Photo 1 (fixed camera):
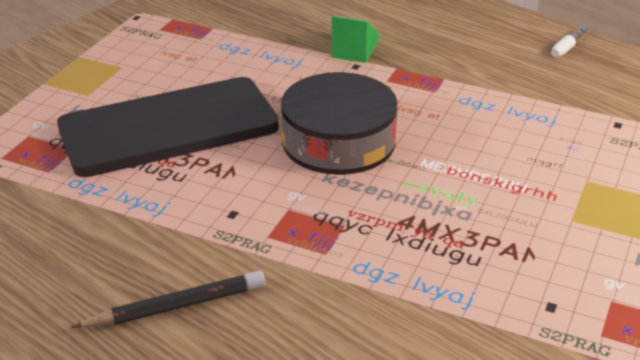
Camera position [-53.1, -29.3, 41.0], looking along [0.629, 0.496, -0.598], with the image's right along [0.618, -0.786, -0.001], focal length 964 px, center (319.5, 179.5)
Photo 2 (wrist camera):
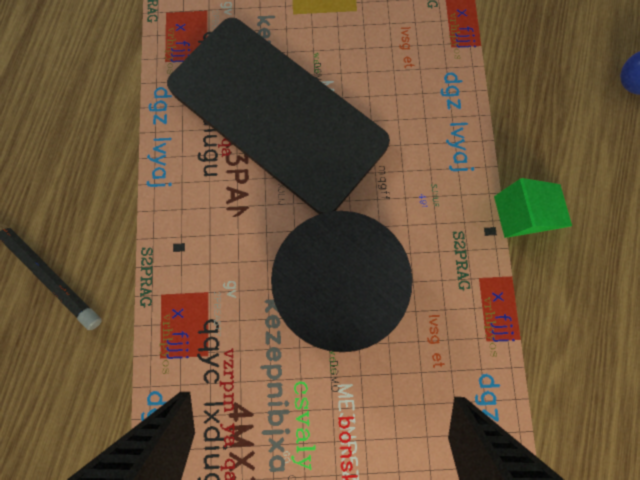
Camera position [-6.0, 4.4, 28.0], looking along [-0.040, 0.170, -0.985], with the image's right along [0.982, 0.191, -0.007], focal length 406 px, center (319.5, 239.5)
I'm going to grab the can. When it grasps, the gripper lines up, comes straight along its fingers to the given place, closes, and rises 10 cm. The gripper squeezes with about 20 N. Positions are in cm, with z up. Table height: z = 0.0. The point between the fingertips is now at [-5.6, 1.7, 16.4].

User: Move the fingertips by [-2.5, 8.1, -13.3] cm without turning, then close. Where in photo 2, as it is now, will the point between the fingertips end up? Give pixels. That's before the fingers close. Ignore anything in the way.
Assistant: [307, 219]

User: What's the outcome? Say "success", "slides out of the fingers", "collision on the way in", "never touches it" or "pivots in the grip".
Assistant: collision on the way in

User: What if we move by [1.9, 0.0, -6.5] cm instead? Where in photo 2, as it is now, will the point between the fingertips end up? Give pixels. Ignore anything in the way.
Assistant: [366, 385]

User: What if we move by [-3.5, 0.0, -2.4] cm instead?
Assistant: [218, 375]

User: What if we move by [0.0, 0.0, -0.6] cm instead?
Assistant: [321, 409]

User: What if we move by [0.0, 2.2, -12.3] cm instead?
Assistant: [329, 321]

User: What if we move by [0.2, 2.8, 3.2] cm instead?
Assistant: [359, 311]

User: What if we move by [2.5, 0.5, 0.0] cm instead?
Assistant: [417, 413]

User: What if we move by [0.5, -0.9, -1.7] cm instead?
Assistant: [333, 435]

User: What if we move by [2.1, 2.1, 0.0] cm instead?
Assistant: [409, 349]
